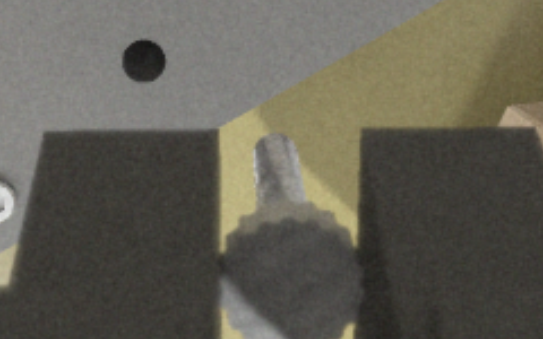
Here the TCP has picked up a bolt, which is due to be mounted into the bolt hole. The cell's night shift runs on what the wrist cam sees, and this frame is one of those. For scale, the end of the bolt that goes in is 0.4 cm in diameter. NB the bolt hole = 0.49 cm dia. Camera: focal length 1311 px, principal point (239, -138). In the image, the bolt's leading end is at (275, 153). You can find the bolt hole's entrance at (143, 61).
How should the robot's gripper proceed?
Shift the bolt 13.2 mm to the left and 0.8 mm toward the top of the picture. Then guide it straight in.
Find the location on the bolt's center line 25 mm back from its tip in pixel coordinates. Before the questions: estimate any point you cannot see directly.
(288, 267)
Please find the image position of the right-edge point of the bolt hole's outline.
(165, 61)
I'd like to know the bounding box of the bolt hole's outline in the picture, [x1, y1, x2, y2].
[121, 39, 165, 82]
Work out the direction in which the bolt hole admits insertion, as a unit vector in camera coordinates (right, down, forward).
[-0.01, -0.09, 1.00]
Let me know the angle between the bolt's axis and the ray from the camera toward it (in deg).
18 degrees
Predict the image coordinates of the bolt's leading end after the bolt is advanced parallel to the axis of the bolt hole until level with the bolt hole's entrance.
(263, 68)
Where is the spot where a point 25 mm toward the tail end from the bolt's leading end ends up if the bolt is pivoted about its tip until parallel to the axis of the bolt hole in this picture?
(289, 267)
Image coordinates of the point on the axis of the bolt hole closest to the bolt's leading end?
(122, 145)
